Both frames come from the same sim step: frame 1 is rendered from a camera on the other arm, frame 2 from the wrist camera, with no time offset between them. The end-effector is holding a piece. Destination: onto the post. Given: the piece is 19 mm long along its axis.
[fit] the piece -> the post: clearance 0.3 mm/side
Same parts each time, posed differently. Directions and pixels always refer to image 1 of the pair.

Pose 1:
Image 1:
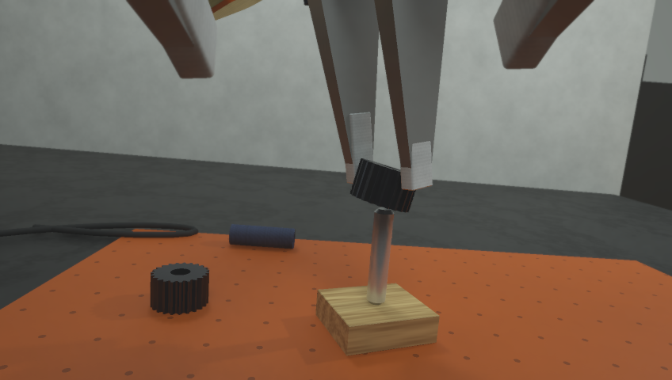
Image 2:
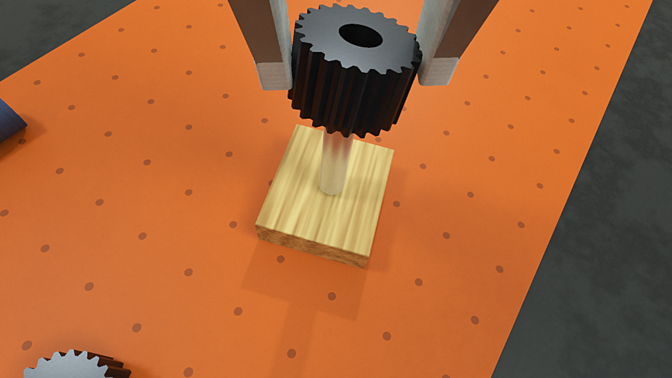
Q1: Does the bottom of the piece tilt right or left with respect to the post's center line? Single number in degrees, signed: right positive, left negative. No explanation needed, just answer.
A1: -12
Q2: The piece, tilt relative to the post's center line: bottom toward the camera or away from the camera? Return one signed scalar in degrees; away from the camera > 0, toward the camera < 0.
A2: -3
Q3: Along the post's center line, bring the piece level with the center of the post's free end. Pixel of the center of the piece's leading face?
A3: (378, 209)

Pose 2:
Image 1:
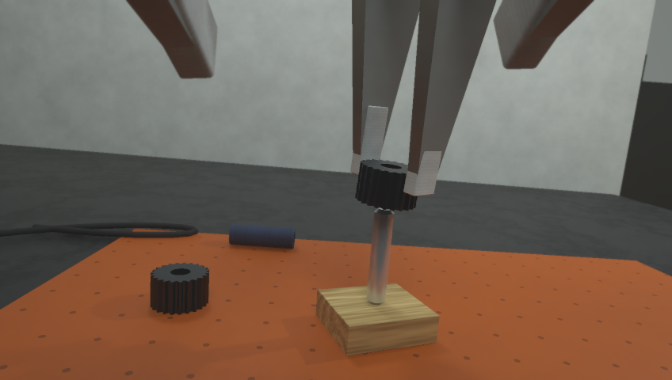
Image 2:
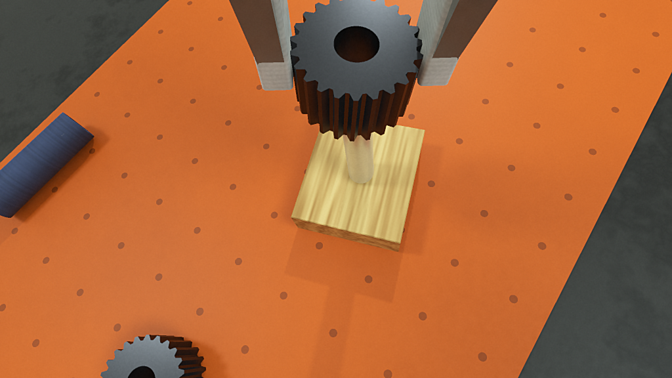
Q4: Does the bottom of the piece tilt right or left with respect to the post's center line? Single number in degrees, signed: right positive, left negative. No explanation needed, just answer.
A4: -4
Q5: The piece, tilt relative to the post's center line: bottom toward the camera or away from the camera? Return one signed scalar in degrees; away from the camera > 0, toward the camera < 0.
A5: 5
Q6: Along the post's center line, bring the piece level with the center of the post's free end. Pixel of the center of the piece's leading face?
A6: (384, 208)

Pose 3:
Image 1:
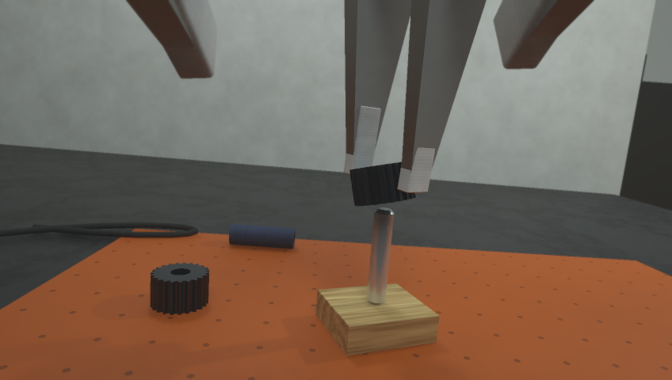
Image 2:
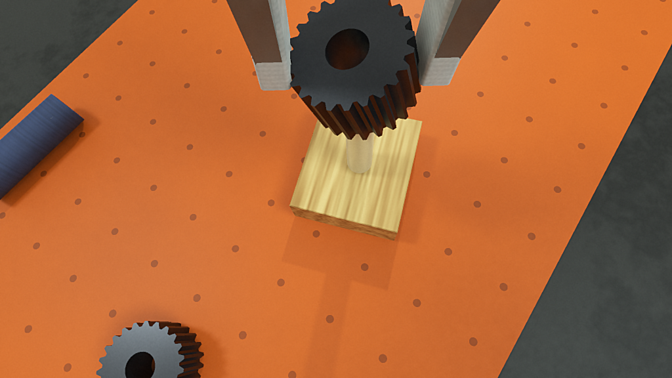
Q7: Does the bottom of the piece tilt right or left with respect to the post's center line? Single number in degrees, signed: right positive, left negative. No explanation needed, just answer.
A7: 14
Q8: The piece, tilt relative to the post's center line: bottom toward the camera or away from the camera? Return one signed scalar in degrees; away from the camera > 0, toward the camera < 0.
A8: -6
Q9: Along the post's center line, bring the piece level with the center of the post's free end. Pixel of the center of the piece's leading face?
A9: (384, 209)

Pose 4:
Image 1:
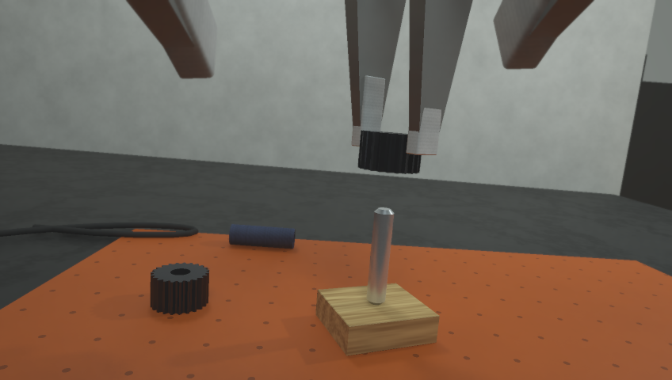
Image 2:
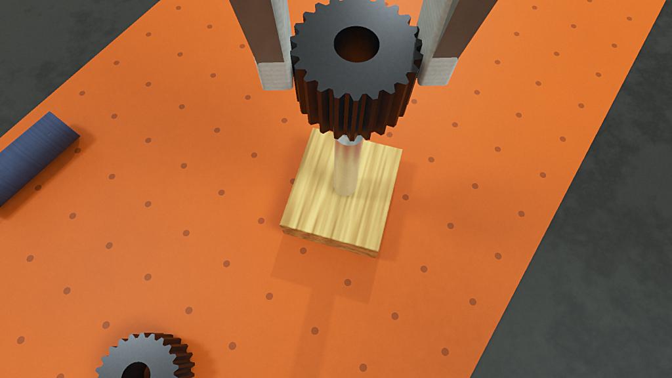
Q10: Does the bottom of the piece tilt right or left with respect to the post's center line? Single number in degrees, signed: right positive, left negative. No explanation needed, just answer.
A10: 0
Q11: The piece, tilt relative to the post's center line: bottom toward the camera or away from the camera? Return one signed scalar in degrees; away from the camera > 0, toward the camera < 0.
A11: 0
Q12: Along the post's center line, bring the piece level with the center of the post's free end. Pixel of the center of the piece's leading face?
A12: (384, 208)

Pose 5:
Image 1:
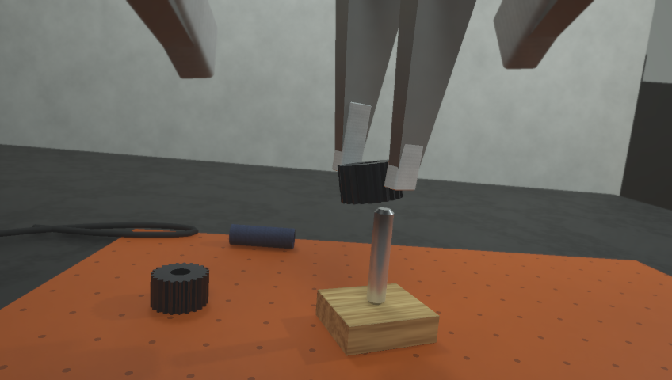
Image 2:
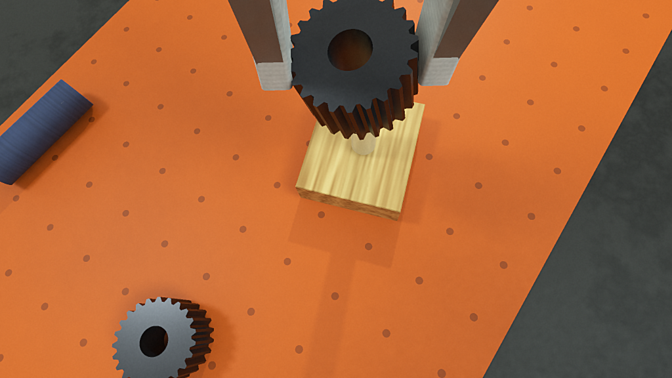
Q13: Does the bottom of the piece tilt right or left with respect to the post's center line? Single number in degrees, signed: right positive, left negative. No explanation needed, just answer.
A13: 11
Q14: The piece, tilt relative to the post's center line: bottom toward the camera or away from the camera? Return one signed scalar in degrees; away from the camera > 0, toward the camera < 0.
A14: -2
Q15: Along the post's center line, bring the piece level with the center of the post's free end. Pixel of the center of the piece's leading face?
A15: (371, 209)

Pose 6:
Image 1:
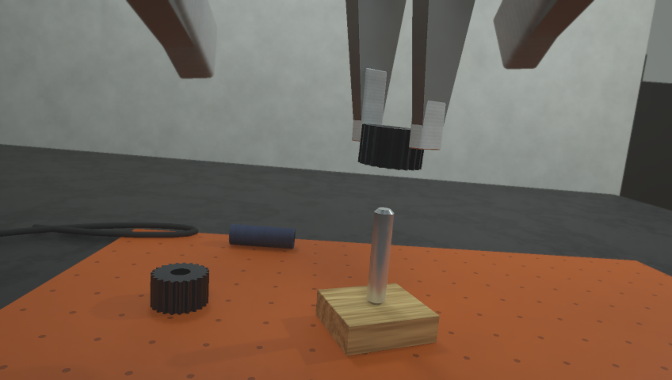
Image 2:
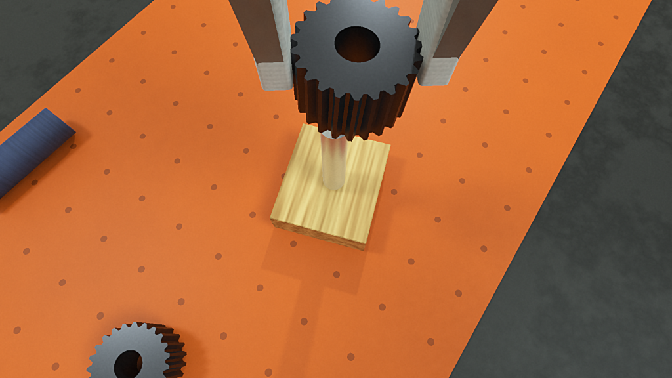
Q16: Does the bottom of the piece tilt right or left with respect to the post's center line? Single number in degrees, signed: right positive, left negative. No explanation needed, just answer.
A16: -2
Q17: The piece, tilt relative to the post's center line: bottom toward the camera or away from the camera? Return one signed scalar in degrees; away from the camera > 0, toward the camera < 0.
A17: 2
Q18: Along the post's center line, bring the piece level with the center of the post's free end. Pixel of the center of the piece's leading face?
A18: (384, 211)
